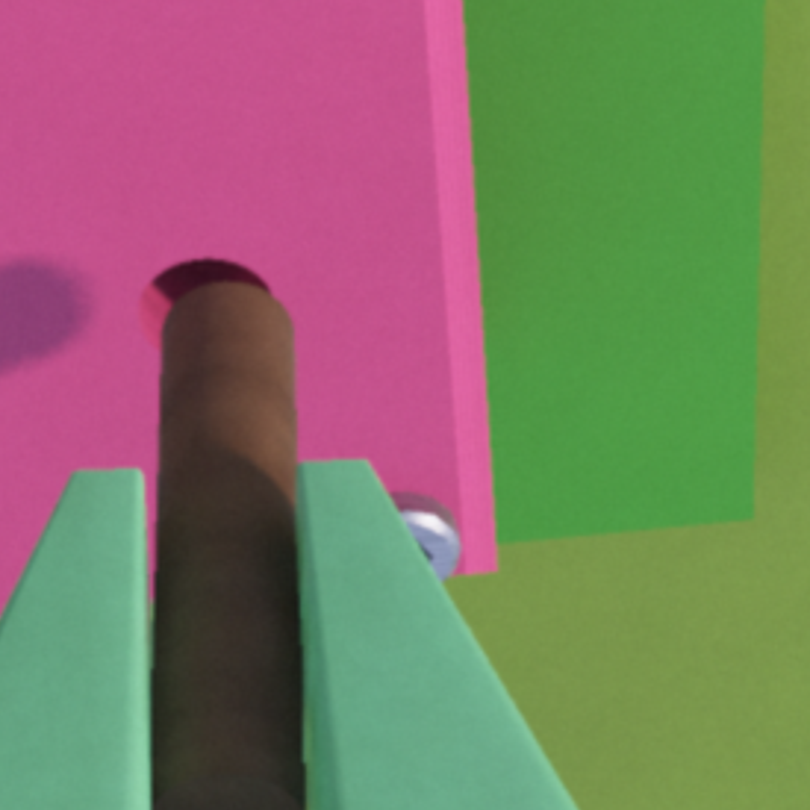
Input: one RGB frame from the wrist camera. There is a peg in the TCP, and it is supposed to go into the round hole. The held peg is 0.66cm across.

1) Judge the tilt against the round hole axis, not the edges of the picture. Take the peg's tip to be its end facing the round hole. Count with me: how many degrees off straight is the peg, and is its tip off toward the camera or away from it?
3 degrees, away from the camera.
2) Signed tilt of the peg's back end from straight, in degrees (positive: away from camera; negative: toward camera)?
-3°
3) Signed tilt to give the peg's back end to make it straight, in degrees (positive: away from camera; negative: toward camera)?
+3°
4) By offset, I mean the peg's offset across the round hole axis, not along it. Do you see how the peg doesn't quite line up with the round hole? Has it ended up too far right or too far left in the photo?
It's ended up too far right.
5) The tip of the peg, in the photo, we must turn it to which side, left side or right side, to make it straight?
left
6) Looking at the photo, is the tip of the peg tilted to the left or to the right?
To the right.
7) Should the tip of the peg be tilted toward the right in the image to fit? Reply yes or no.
no
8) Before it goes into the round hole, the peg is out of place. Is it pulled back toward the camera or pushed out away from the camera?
Pulled back
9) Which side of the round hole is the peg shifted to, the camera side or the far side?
The camera side, 5.2 mm.
